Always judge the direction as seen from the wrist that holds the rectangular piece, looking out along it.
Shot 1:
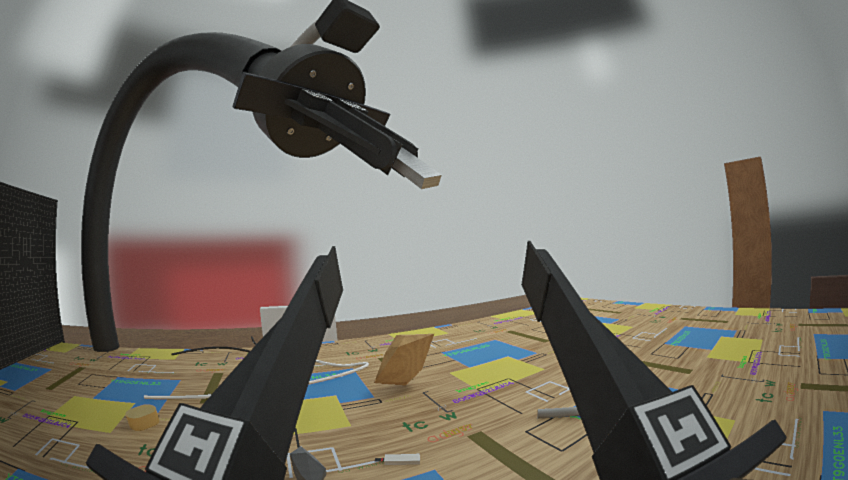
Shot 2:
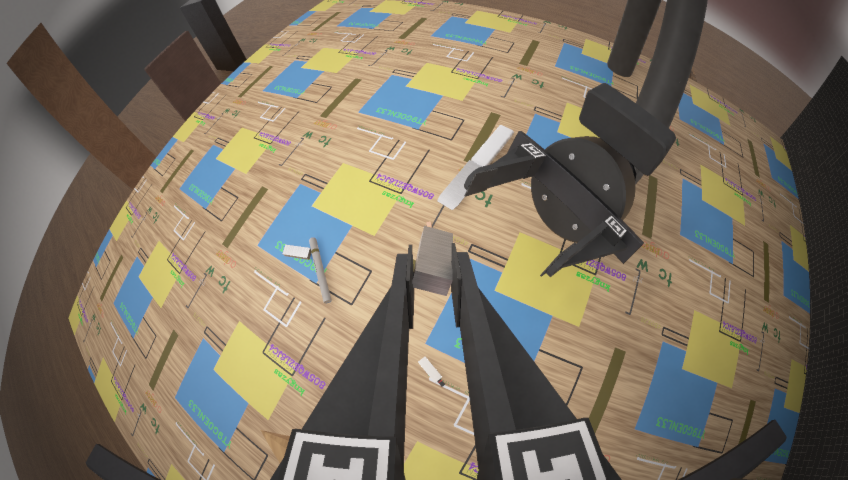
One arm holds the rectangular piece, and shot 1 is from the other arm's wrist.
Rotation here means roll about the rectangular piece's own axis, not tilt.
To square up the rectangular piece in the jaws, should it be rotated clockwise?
no
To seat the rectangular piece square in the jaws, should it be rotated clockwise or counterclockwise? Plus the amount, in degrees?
16 degrees counterclockwise
